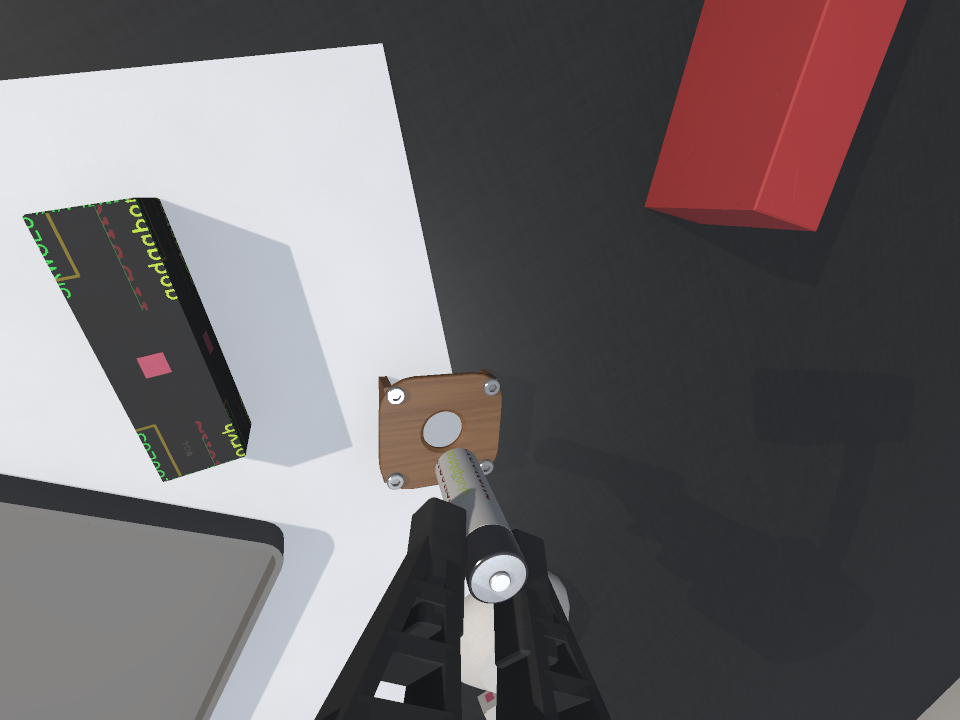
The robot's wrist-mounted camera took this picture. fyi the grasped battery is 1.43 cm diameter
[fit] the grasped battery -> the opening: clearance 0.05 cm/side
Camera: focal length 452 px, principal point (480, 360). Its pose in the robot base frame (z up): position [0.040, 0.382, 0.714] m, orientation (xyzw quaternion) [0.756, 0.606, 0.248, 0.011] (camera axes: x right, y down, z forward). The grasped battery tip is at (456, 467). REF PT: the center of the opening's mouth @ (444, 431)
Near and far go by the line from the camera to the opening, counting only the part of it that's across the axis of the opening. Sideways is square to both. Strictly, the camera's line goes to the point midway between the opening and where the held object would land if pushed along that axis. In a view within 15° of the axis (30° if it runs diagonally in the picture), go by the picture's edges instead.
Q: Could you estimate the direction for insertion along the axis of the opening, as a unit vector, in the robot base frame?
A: [0.00, 0.00, -1.00]
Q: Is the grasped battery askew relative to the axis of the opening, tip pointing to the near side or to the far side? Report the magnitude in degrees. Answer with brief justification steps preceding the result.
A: Tip at (456, 467)
50 mm back along its center line: (499, 579)
If it were straight, that would be at (525, 580)
The difference has a component of 14.7 px to the near side
At about 2.99 px/mm, that's 14.7 / 2.99 = 4.9 mm
Its rear end leans asin(4.9 / 50) = 6° that way, so its tip points to the far side
Answer: Far side, 6°
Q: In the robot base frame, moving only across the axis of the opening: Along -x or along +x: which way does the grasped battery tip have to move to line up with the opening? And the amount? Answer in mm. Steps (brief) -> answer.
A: Move right ≈ 2.8 mm, along [-0.29, 0.96, 0.00]
Move to the far side ≈ 0.0 mm, along [0.96, 0.29, 0.00]
x: 2.8 × -0.29 + 0.0 × 0.96 = -0.8 mm
Answer: -x, 0.8 mm
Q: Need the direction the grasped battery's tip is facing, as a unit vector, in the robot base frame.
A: [0.07, 0.12, -0.99]
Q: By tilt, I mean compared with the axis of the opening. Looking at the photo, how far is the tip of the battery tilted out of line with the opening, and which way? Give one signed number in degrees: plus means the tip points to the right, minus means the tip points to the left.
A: 5°
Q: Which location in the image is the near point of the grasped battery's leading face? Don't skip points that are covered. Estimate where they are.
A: (446, 450)
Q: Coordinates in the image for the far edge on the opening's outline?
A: (452, 445)
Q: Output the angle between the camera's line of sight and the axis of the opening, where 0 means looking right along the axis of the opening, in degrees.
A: 33°
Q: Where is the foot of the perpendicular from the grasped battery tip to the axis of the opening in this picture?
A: (463, 462)
